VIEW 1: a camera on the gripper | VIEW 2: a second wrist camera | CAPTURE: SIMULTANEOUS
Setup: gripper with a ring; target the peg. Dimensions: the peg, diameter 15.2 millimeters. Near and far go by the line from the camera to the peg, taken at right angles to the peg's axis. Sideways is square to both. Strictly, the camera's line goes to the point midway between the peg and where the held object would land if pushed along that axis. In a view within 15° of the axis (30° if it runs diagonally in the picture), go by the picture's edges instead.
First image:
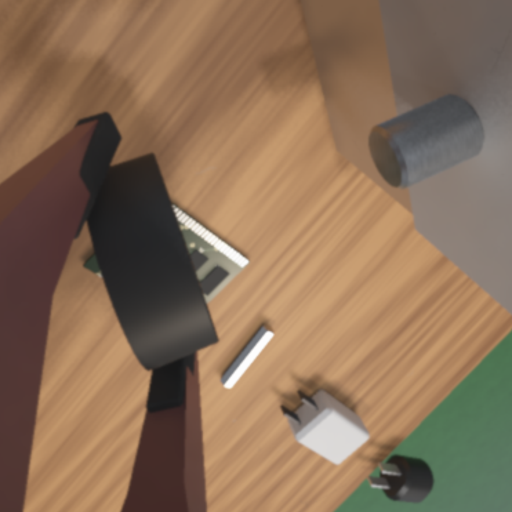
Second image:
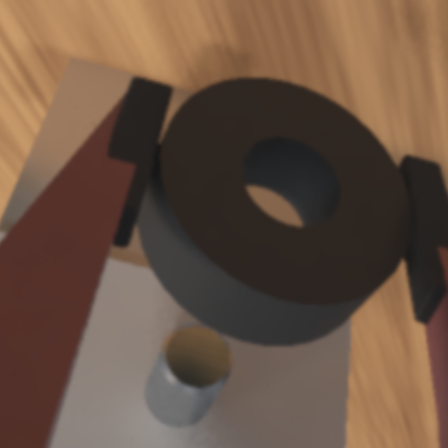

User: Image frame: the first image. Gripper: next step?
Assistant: Swing the ring's rear end 4° toward the bottom of the picture and 3° to the far side, pivoting on its leading end. Move the ring 0.6 mm toward the bottom of the picture and 1.5 mm to the near side. Then slide it straight on.
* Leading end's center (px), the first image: [186, 245]
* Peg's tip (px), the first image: [384, 159]
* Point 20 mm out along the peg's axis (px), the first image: [302, 196]
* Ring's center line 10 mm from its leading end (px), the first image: [139, 262]
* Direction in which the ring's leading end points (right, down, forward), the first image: [0.93, -0.32, 0.19]
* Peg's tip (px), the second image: [197, 356]
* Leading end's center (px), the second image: [259, 227]
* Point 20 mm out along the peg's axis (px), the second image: [221, 311]
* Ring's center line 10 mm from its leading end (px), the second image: [282, 194]
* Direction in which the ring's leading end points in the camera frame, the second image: [-0.39, 0.61, 0.69]
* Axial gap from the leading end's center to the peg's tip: 46.4 mm
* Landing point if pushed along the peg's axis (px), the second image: [197, 348]
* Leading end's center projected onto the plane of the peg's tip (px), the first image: [380, 158]
